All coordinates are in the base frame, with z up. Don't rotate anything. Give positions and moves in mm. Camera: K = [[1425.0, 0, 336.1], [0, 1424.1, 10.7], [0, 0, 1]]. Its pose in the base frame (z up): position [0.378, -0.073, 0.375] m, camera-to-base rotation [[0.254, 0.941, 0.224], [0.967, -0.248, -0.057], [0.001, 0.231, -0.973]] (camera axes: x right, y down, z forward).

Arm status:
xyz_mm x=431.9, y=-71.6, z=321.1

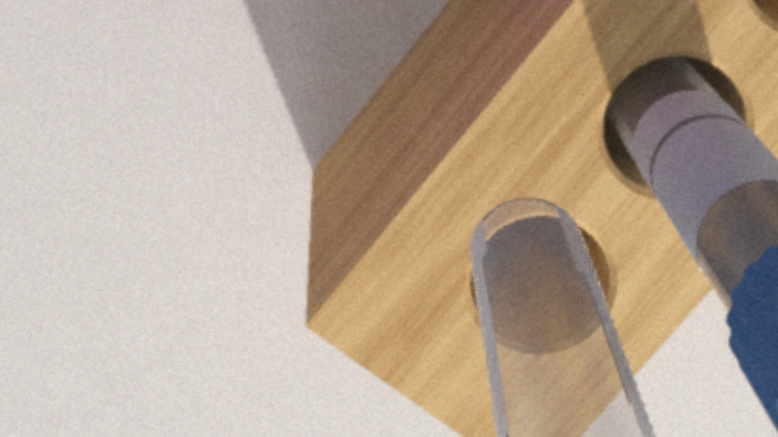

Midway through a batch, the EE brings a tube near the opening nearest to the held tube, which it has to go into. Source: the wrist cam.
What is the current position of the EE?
x=431.9, y=-71.6, z=321.1
